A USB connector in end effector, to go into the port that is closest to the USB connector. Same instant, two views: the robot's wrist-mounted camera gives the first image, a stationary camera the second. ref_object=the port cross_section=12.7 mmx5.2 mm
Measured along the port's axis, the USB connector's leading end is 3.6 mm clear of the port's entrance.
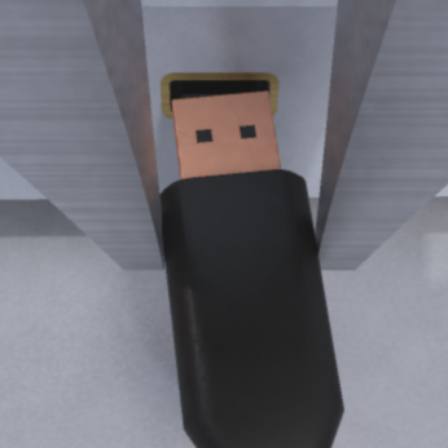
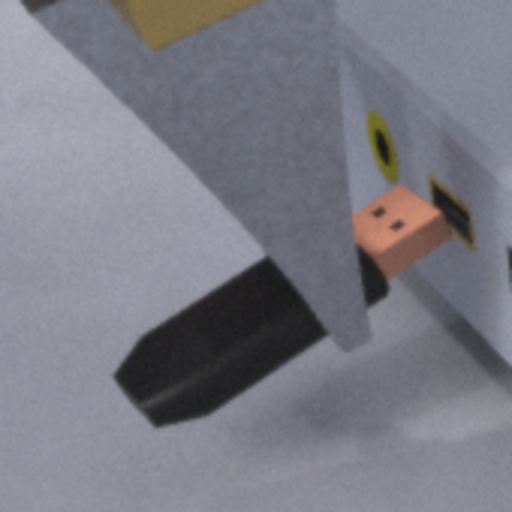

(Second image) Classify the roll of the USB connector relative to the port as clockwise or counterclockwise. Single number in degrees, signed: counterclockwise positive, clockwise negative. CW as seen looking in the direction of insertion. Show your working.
Across its tip, its midline runs from (421, 197) to (433, 221)
Matched to the port, that would run from (421, 197) to (432, 221)
So it's rolled about 1° counterclockwise
Answer: 1

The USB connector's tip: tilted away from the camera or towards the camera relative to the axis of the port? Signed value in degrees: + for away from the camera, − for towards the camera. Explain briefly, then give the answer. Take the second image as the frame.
If it were straight, the USB connector would be seen about 72° from end-on
It's seen about 75° from end-on
Its tail end leans 75 - 72 = 3° away from the camera, so its tip points towards the camera
Answer: -3

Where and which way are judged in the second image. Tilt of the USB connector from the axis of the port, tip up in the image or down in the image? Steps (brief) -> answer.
Tip at (427, 209)
30 mm back along its center line: (246, 328)
If it were straight, that would be at (219, 271)
The difference has a component of 62.3 px down in the image
At about 7.52 px/mm, that's 62.3 / 7.52 = 8.3 mm
Its tail end leans asin(8.3 / 30) = 16° that way, so its tip points up in the image
Answer: Up

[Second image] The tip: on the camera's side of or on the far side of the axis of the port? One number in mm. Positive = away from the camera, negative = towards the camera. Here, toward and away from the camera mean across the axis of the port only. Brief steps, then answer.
The second image: tip at (427, 209), port at (452, 212)
The first image: tip at (220, 105), port at (219, 96)
Let g be the gap along the axis, d the offset away from the second image's camera, and s the offset downward in the second image
s ≈ -1.4 mm
In the second image it looks 3.1 mm out along the axis: 0.94 g + 0.33 d = 3.1
In the first image it looks 0.1 mm across the axis (right is positive): -0.88 d + 0.48 s = 0.1
Solving: g = 3.6 mm, d = -0.9 mm
Answer: -0.9
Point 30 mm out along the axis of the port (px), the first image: (225, 274)
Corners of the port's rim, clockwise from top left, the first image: (168, 79), (270, 79), (268, 112), (170, 113)
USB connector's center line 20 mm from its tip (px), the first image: (240, 248)
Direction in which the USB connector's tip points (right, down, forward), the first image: [-0.12, -0.94, 0.32]
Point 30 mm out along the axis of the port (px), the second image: (247, 274)
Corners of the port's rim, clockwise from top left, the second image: (430, 178), (469, 214), (473, 247), (434, 210)
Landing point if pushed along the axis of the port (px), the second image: (450, 202)
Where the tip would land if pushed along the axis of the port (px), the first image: (219, 86)
